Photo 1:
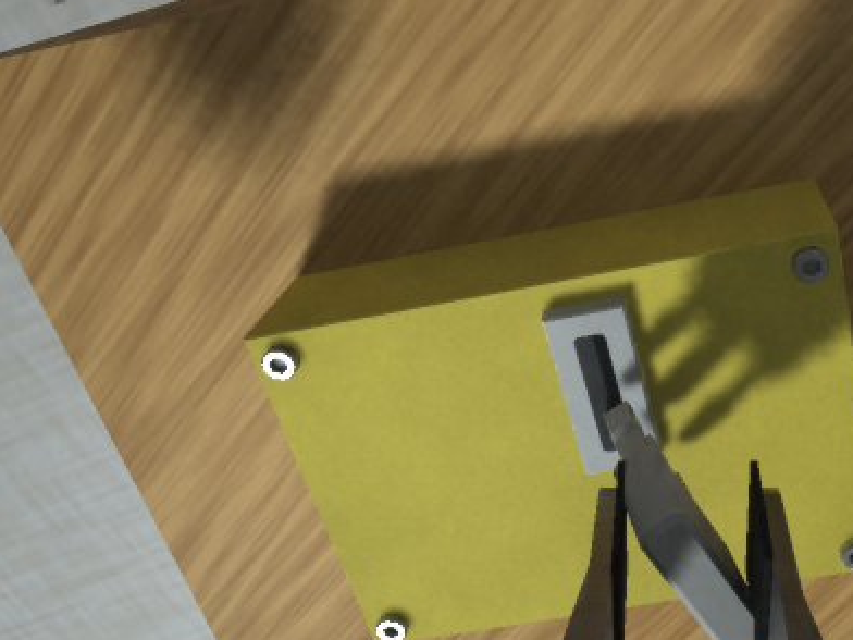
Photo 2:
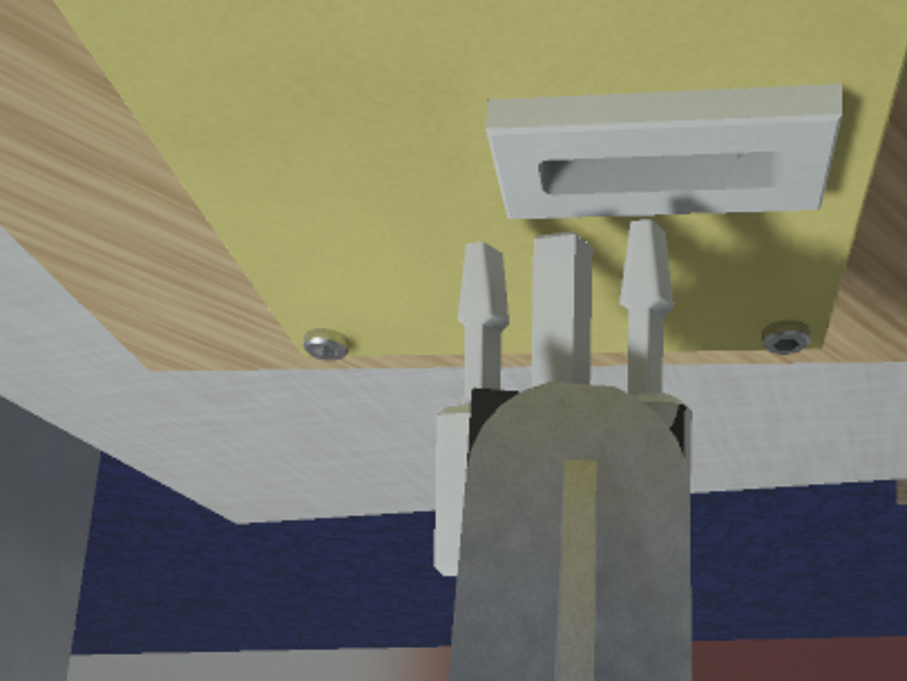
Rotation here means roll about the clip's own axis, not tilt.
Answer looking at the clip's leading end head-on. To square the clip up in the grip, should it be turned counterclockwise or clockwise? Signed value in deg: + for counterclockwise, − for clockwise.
30
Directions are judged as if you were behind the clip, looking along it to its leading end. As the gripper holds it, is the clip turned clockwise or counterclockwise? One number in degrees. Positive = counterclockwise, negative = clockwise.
30
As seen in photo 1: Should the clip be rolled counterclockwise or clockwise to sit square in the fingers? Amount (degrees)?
clockwise, 30 degrees
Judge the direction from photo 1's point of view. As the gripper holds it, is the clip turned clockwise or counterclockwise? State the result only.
counterclockwise
